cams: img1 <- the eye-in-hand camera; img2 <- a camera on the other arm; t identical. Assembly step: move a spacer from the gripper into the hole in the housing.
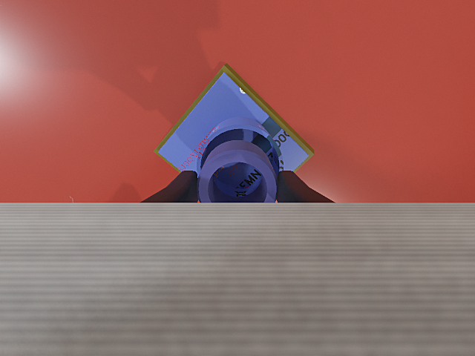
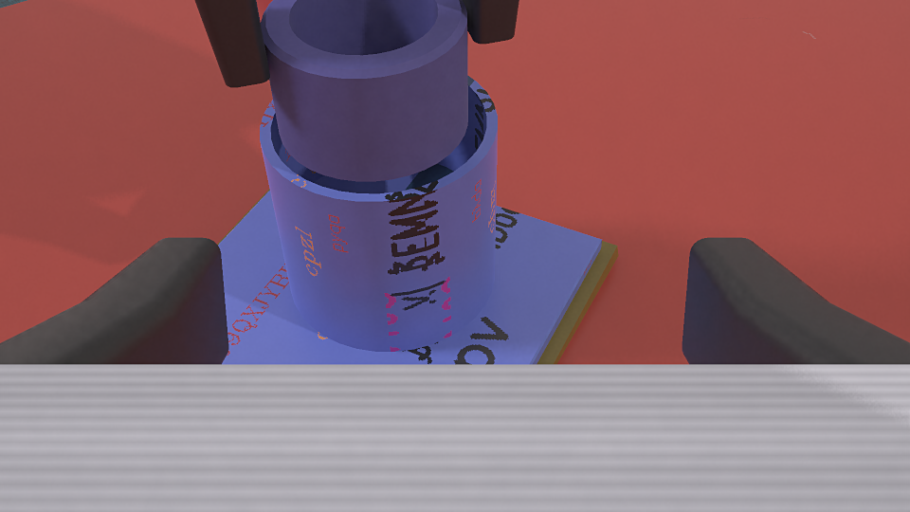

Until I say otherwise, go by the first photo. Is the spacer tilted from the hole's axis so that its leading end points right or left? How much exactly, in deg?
0°

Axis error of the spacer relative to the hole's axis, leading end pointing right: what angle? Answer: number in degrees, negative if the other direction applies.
0
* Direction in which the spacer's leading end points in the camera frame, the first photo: [0.00, -0.33, 0.94]
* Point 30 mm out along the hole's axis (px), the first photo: [240, 190]
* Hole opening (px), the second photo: [379, 121]
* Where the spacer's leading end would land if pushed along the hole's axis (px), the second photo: [374, 130]
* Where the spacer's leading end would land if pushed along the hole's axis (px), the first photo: [237, 172]
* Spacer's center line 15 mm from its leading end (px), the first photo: [237, 184]
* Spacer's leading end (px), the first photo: [237, 174]
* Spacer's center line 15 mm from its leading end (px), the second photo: [367, 48]
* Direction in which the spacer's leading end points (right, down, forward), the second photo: [0.02, 0.69, 0.72]
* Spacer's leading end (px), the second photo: [373, 119]

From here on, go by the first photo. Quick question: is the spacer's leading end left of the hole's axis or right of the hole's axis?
Left

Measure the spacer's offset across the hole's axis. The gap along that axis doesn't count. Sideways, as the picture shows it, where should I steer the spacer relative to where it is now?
Further right

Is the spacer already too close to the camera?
No

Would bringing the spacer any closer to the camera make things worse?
No
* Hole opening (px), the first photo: [240, 168]
